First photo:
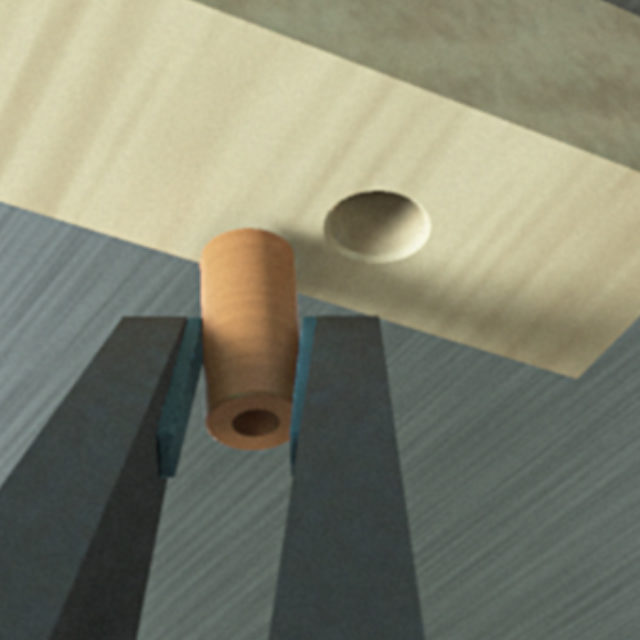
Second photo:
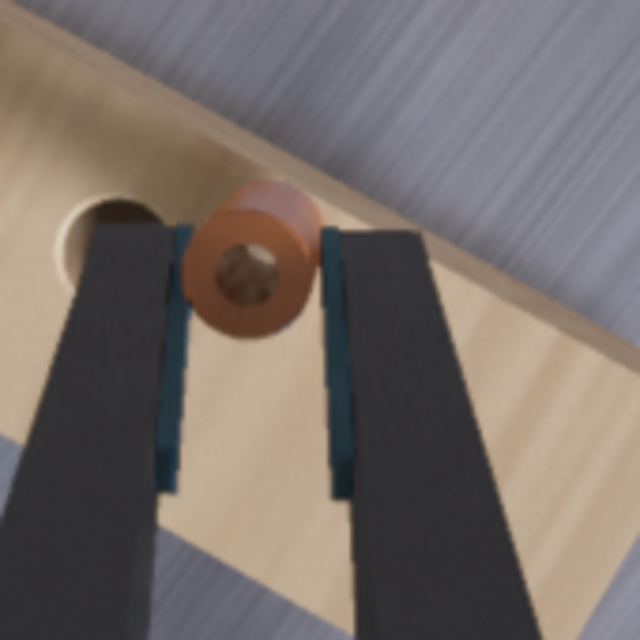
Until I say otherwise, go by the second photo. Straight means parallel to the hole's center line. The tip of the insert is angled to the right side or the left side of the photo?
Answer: It is angled to the right side.

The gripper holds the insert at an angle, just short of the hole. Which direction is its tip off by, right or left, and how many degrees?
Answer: Right, 3 degrees

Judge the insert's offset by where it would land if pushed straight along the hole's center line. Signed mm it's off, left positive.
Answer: -13.9 mm

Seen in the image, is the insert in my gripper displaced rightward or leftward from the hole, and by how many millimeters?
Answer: Rightward, 13.9 mm

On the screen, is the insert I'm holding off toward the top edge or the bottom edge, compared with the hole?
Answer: top

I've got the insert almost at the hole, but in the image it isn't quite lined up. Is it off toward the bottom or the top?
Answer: top

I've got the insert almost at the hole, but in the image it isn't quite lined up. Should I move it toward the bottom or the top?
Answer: bottom
